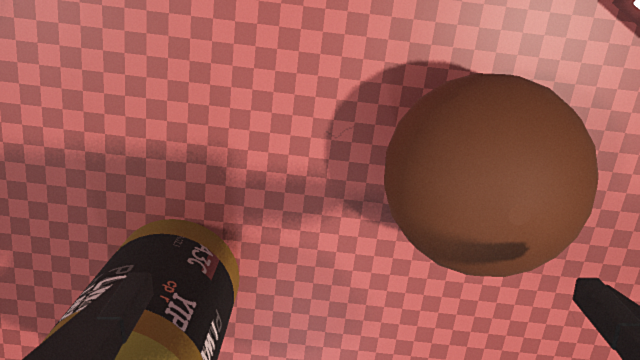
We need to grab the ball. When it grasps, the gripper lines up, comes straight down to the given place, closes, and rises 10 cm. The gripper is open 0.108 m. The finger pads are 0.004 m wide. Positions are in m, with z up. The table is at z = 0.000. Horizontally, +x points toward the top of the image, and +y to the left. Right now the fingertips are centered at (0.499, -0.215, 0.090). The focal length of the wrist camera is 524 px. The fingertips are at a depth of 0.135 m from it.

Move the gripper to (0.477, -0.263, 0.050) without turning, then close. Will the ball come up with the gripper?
No.
